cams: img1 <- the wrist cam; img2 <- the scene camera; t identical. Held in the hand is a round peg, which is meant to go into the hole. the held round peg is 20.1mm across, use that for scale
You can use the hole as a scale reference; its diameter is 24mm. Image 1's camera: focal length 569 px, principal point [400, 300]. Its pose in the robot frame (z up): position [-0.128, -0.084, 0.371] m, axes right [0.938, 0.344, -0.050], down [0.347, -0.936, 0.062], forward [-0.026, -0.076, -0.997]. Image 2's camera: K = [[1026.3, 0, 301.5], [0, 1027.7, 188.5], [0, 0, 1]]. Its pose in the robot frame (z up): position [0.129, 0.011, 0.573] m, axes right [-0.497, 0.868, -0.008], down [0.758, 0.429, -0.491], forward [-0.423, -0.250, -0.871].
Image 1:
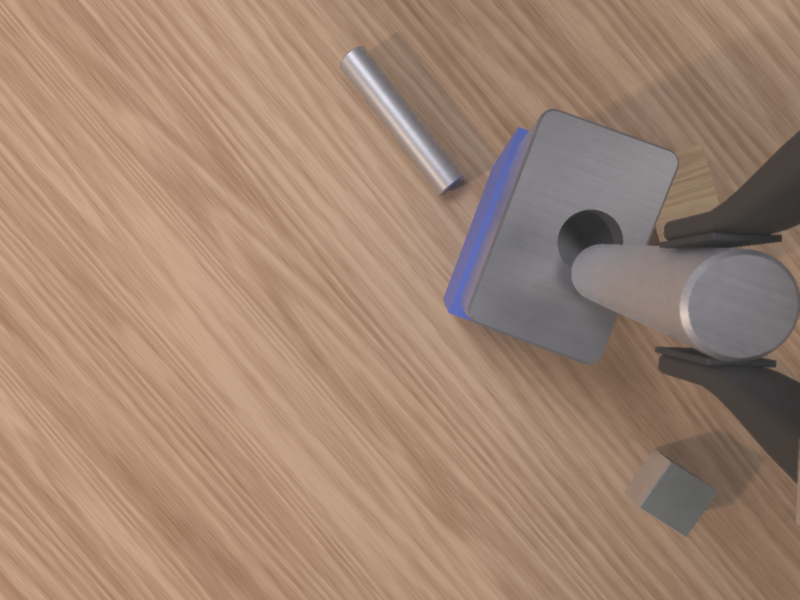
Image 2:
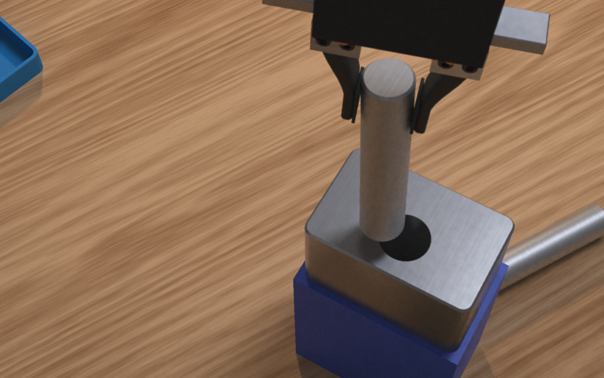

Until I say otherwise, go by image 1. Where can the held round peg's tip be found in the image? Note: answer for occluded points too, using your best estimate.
[600, 272]
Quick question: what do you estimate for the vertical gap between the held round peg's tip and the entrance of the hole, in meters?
0.0115 m
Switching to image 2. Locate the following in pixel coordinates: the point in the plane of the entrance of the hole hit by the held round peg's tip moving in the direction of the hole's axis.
[380, 234]
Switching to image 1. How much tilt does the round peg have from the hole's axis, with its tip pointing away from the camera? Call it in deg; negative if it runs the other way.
3
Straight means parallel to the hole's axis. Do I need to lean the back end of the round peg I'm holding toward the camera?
No.
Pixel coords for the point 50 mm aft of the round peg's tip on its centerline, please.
[645, 283]
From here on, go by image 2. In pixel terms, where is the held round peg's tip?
[381, 223]
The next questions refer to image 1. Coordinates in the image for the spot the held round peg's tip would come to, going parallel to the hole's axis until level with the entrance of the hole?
[590, 272]
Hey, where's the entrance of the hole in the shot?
[590, 242]
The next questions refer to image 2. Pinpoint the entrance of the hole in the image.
[404, 237]
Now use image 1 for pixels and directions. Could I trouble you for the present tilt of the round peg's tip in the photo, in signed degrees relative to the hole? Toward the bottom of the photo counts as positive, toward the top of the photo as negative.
-2°
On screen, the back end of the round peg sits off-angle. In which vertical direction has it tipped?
Down
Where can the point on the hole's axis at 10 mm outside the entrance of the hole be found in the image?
[598, 241]
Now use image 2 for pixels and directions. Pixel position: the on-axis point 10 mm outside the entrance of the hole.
[406, 227]
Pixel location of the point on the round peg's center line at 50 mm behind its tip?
[384, 159]
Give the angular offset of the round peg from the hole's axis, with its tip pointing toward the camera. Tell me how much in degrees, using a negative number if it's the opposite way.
3
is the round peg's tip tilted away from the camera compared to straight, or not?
no
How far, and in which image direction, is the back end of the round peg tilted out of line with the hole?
3° to the left
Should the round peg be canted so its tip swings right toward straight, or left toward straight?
Left
